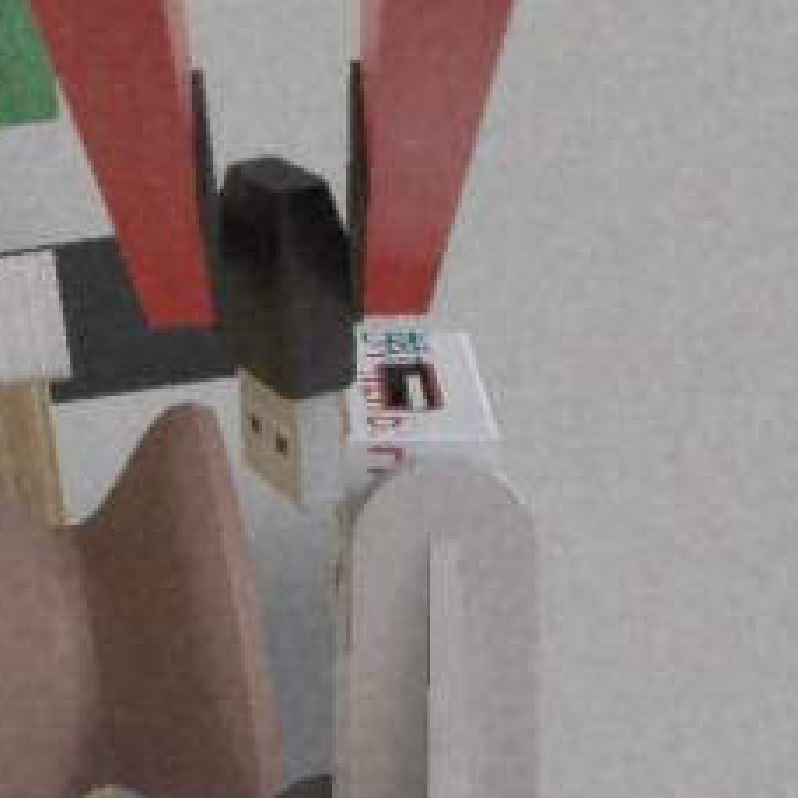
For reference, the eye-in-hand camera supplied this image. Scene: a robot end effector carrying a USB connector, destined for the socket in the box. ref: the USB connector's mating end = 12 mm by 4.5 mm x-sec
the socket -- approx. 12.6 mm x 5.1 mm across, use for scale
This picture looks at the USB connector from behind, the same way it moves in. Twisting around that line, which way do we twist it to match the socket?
Clockwise.

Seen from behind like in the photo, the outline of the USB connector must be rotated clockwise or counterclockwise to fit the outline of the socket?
clockwise

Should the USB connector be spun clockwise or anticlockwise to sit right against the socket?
clockwise

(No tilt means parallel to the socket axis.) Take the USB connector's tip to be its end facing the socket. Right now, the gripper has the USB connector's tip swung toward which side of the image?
Right

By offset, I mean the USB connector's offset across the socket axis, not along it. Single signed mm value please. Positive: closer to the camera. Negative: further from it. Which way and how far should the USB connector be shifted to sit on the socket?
-28

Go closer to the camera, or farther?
Farther.

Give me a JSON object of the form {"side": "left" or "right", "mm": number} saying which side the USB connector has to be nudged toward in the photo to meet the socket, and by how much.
{"side": "right", "mm": 12}

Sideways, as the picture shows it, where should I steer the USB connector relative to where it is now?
Further right

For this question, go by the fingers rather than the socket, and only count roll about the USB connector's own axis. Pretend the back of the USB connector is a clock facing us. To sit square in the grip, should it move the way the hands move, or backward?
It should move the way the hands move, 28°.

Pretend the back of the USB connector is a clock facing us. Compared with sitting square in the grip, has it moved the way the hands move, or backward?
It has moved backward, 28°.

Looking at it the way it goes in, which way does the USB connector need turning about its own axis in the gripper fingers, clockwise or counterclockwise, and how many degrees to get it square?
28° clockwise
